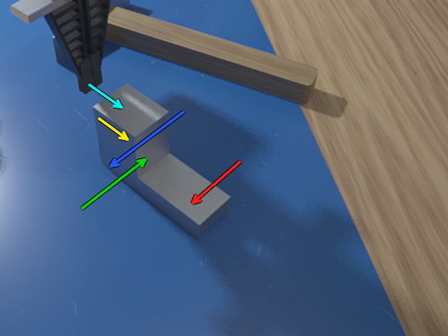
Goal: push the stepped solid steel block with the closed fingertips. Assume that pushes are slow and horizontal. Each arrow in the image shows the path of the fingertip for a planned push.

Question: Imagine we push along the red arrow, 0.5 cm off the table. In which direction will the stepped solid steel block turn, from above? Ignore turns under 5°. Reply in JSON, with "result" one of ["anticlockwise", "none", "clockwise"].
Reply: {"result": "clockwise"}
